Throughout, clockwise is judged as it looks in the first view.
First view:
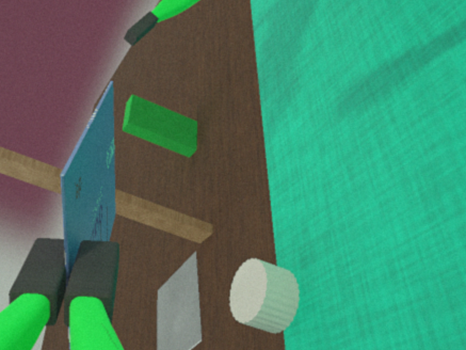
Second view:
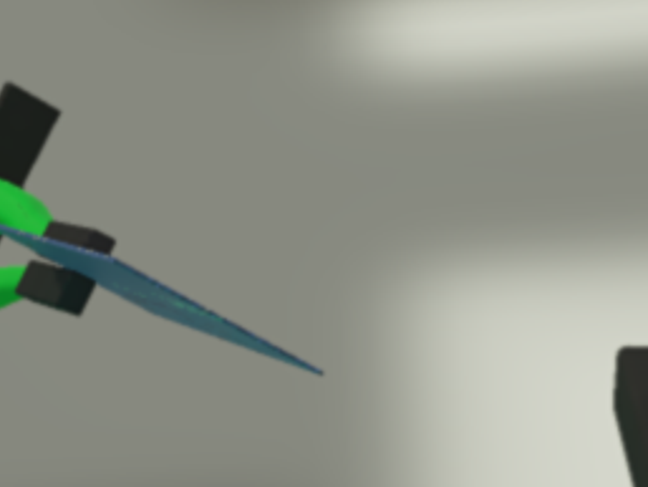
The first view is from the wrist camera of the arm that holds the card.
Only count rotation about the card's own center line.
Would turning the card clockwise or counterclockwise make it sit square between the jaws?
clockwise
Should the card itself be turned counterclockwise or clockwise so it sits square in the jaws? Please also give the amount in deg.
2.3° clockwise
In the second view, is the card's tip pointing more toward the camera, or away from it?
toward
